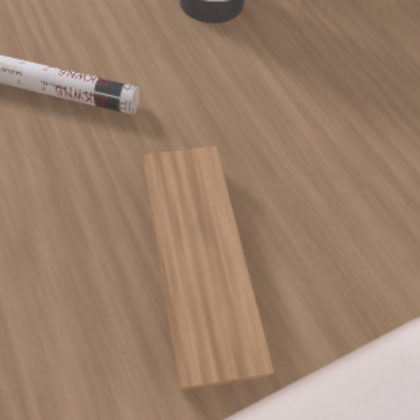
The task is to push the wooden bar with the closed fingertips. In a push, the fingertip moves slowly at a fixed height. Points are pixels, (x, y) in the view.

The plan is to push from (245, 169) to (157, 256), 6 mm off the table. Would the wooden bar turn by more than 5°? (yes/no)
yes
